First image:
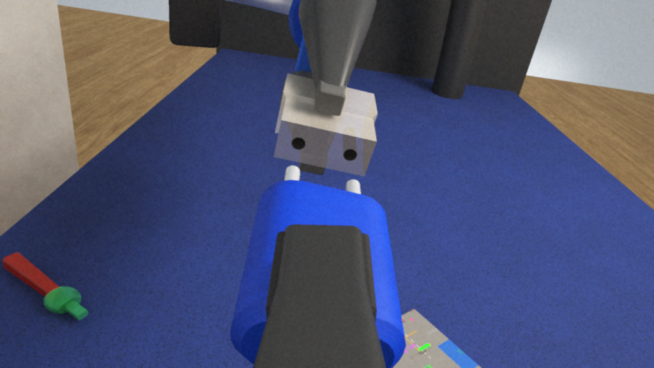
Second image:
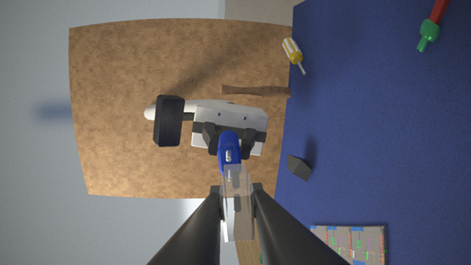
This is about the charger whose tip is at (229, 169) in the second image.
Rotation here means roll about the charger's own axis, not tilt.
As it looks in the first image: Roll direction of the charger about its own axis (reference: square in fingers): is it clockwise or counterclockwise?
Clockwise
